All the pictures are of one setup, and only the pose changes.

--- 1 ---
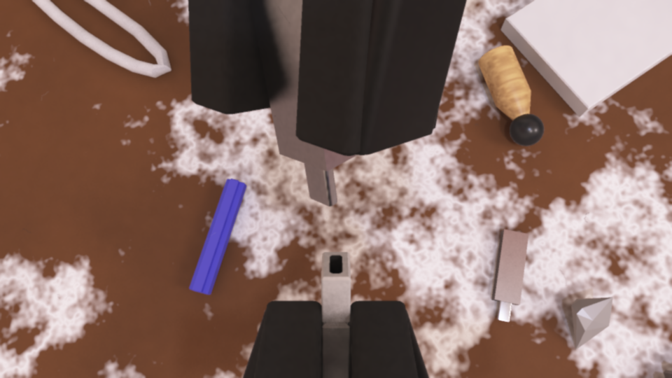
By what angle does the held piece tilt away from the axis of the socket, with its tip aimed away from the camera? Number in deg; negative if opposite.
4
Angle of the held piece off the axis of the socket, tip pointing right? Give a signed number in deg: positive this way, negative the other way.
7

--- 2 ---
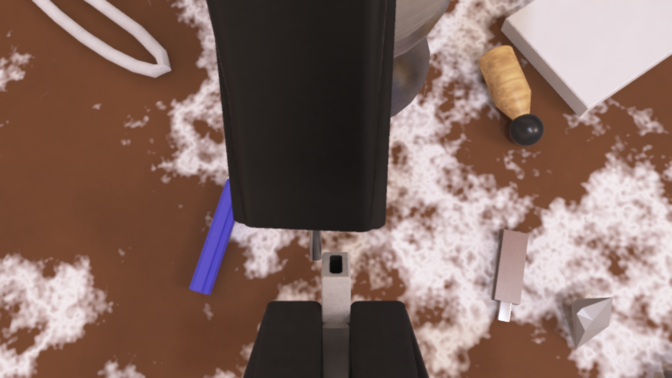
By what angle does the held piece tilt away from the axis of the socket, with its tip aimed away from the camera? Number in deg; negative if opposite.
0
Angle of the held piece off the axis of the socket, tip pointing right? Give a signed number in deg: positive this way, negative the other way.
0
